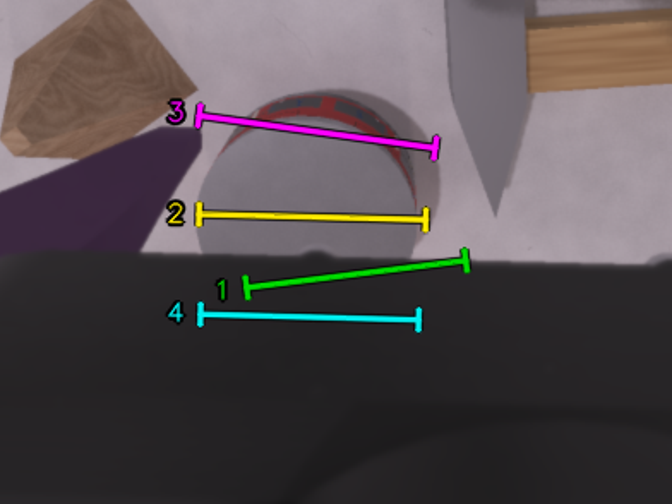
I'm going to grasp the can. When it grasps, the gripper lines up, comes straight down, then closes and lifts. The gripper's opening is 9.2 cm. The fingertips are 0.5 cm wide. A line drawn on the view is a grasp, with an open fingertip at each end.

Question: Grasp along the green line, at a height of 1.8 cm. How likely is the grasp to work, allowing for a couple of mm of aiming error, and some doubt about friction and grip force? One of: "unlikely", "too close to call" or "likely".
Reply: unlikely
